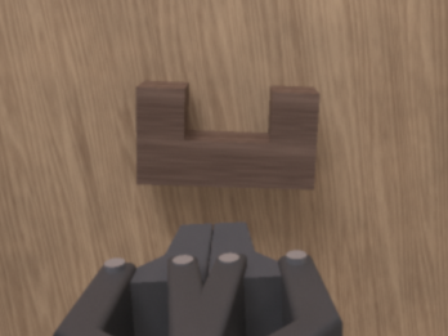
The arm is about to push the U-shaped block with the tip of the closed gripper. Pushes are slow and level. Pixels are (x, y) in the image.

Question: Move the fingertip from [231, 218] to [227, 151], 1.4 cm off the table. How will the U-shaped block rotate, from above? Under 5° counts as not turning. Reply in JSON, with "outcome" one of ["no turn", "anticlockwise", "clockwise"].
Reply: {"outcome": "no turn"}
